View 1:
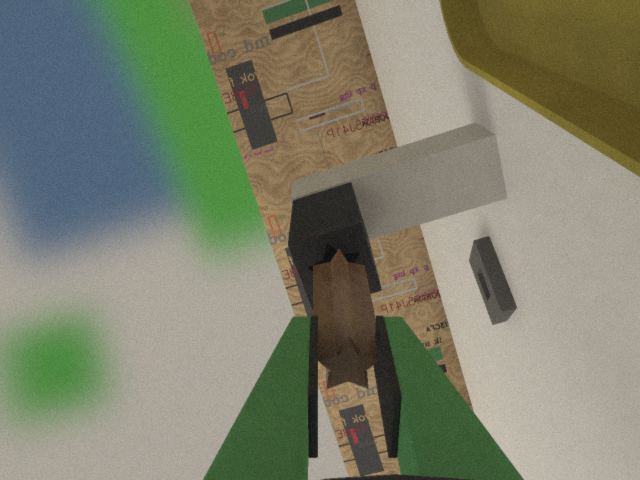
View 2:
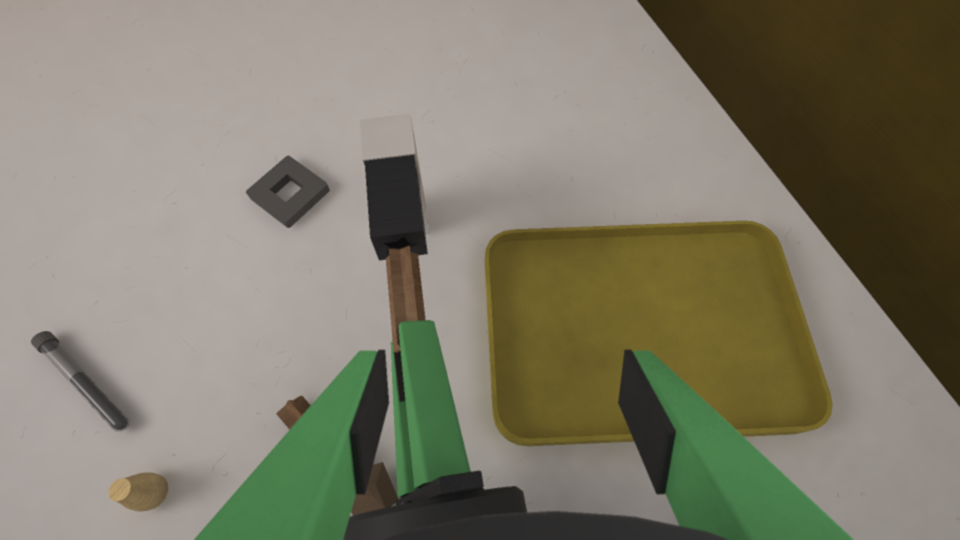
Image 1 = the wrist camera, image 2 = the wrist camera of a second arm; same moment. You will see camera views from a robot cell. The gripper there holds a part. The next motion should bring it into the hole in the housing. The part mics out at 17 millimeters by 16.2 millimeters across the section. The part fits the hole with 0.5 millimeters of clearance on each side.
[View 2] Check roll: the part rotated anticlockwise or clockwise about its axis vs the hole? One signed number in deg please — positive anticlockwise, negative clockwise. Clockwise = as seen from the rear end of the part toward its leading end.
-18
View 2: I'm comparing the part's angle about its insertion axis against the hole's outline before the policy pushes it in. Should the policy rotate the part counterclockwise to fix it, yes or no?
Yes.
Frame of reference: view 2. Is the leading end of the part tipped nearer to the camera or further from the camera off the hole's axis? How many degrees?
0°
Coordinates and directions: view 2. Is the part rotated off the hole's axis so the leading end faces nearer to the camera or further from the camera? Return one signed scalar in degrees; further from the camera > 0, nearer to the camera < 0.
0
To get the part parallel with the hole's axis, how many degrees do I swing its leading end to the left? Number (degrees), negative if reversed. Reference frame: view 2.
0
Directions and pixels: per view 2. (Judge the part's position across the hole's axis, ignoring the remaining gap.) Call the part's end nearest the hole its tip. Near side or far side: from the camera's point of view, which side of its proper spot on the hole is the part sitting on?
Far side
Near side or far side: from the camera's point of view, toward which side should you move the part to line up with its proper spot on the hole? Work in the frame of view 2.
Near side
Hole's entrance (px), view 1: (335, 268)
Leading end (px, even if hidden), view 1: (338, 271)
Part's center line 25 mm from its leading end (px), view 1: (342, 310)
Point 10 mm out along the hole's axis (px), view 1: (337, 281)
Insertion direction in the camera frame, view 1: [-0.01, -0.39, 0.92]
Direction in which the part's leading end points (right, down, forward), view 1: [-0.01, -0.39, 0.92]
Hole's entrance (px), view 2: (400, 246)
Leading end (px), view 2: (401, 252)
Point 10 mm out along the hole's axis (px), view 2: (402, 263)
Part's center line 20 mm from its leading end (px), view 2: (404, 287)
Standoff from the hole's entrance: 3.3 mm
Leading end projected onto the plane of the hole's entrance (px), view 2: (400, 247)
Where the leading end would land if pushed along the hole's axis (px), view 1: (338, 267)
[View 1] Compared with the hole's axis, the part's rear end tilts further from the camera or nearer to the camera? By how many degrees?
0°
